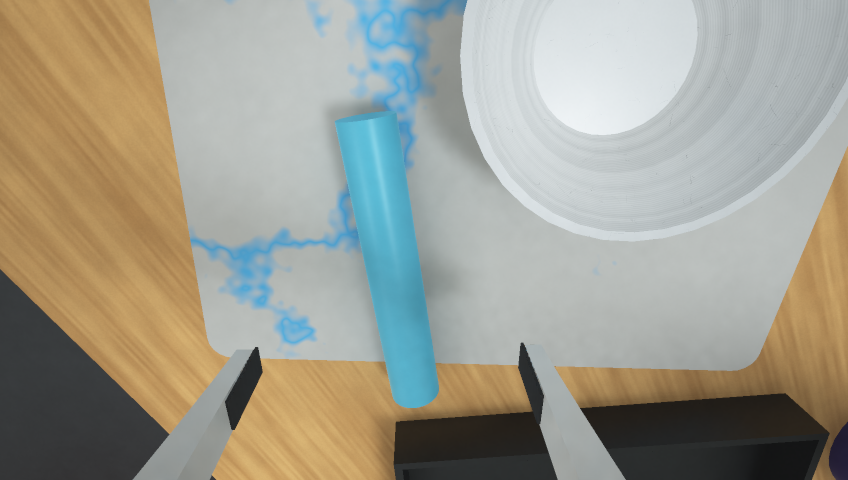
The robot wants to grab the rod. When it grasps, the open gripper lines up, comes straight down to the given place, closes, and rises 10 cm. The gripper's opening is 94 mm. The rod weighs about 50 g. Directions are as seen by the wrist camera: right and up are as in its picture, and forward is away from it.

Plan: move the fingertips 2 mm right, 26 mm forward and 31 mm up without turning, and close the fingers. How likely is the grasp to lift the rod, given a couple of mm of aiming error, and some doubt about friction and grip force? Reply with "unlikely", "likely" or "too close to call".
too close to call

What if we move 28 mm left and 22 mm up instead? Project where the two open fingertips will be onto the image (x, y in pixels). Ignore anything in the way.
(184, 298) and (443, 295)

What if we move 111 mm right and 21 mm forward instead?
(550, 345) and (775, 341)
